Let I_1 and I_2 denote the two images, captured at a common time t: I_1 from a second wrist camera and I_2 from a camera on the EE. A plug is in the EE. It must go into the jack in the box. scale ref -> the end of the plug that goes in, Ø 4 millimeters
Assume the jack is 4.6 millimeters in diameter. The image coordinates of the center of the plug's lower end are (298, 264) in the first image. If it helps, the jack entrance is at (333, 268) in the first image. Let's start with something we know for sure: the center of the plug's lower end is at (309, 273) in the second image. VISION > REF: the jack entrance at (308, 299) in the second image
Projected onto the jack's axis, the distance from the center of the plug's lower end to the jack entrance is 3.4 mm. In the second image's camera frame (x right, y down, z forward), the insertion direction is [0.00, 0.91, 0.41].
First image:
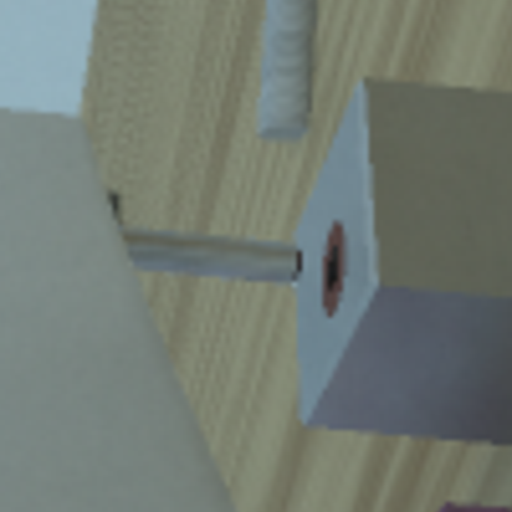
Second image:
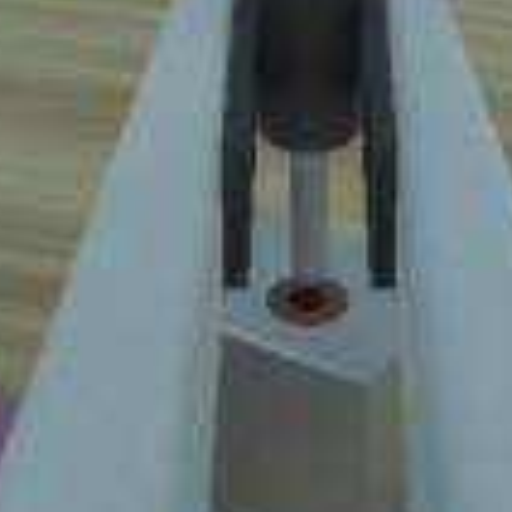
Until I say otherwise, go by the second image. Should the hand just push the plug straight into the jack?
Yes. It's lined up and straight, so push it straight in.

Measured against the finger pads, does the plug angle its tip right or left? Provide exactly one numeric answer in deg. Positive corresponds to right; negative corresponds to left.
0
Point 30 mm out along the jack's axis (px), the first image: (23, 238)
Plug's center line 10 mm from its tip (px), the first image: (195, 254)
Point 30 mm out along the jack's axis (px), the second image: (308, 54)
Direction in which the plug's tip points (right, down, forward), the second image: [0.00, 0.91, 0.41]
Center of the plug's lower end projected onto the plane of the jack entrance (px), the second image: (309, 299)
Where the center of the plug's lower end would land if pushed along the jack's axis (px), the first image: (333, 267)

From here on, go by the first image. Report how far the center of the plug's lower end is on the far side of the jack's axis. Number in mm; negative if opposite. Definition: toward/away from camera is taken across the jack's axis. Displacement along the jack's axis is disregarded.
0
